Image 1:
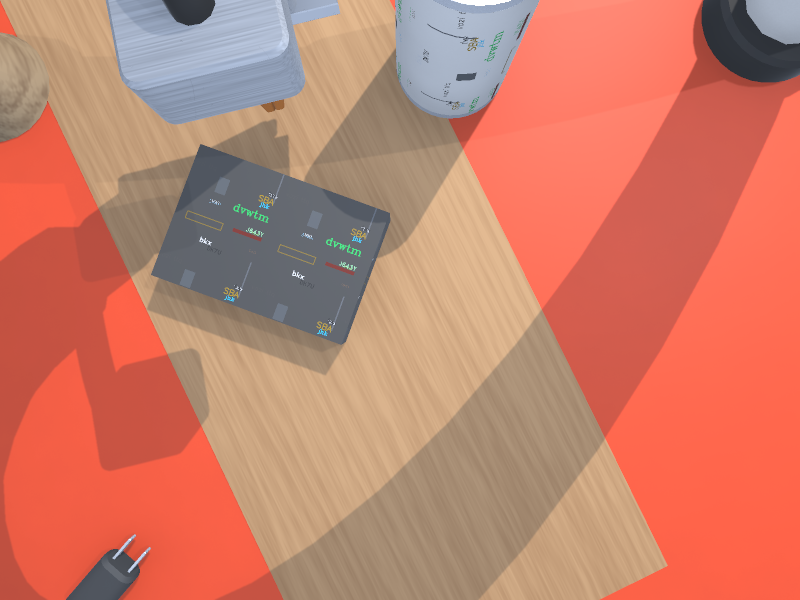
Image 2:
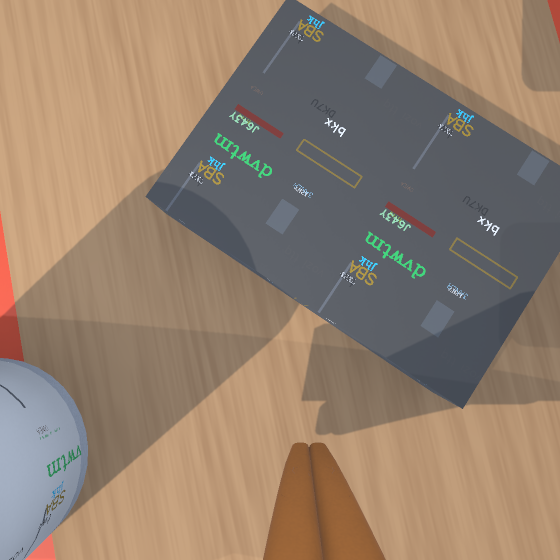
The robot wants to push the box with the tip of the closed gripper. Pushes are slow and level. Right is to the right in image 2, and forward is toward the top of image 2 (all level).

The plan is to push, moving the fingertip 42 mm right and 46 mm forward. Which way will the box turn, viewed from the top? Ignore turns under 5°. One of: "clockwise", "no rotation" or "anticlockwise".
anticlockwise
